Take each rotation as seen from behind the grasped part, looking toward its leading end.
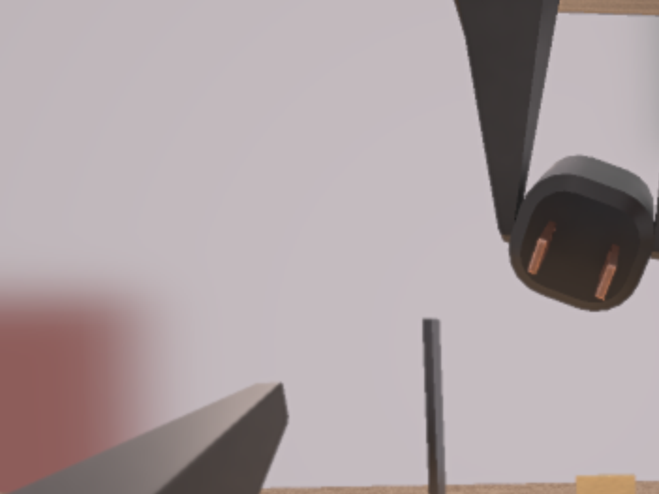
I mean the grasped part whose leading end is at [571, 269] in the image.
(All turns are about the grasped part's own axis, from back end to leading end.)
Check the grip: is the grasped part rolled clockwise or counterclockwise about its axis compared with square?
Counterclockwise

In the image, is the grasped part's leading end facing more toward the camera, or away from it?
Toward
